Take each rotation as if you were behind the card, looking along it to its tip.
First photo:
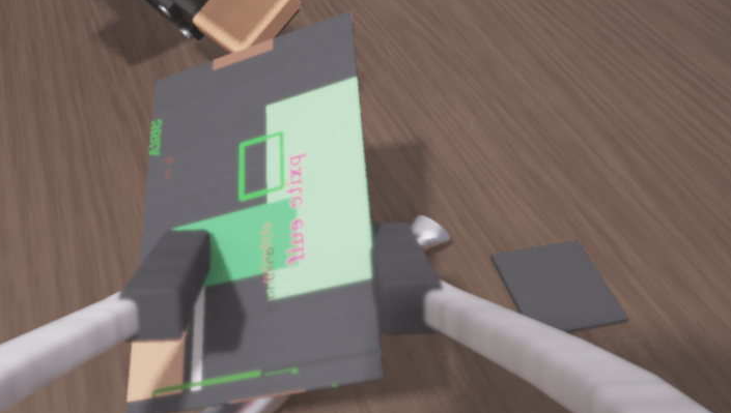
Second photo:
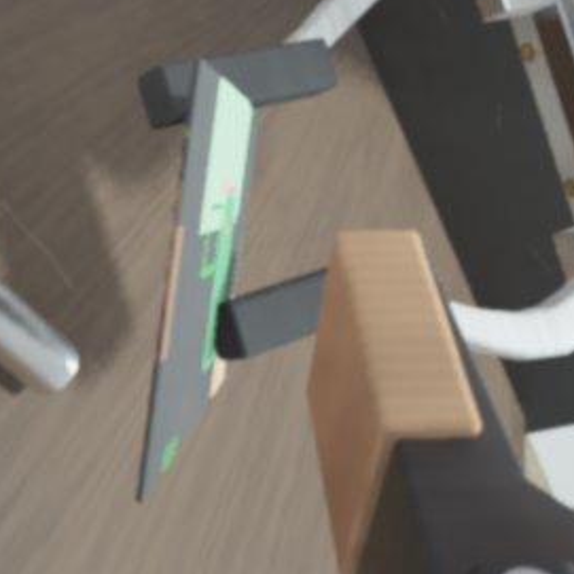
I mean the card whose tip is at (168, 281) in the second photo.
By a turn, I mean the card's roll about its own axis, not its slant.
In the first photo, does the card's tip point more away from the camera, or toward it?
Away
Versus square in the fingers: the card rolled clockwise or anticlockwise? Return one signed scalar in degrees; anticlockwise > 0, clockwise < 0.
24
